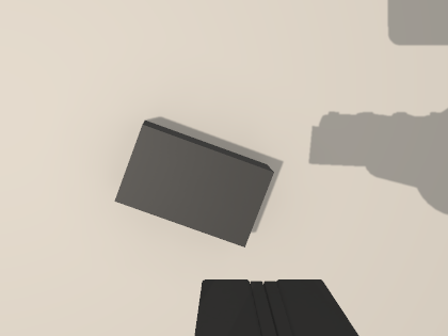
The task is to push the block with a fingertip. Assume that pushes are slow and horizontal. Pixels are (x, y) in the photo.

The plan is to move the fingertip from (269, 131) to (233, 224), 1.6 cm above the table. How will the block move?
It slides, and turns clockwise by about 55° (seen from above).
